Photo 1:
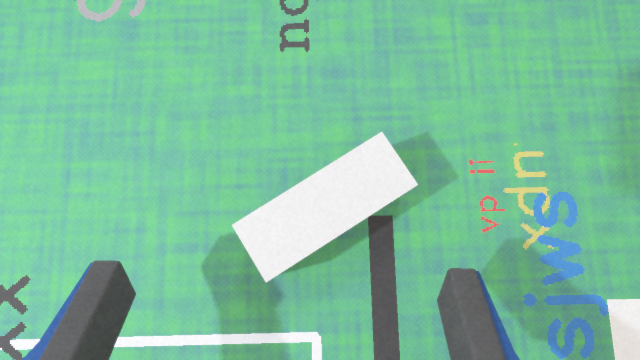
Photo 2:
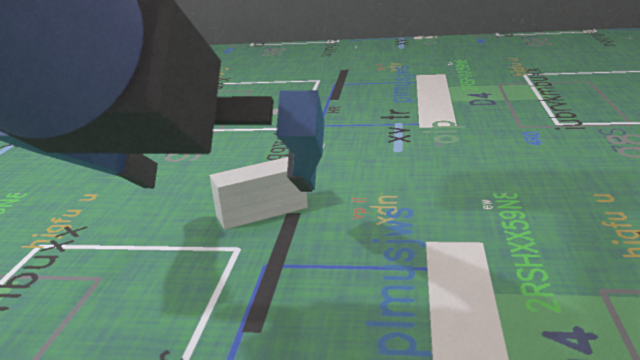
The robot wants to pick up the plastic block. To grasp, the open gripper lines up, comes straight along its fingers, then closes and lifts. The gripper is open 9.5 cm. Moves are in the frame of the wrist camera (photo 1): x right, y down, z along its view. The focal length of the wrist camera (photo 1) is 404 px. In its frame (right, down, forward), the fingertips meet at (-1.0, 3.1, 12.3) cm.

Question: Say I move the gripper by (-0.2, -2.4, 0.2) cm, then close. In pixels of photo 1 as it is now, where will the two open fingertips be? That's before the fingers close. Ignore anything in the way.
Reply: (125, 198) and (433, 205)

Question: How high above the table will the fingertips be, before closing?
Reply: 4.0 cm

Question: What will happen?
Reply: The fingers miss it, and close on air.

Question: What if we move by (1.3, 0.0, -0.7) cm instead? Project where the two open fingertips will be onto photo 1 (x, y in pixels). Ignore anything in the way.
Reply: (165, 283) and (494, 290)

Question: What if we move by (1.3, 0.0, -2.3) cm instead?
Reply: (136, 300) and (520, 309)
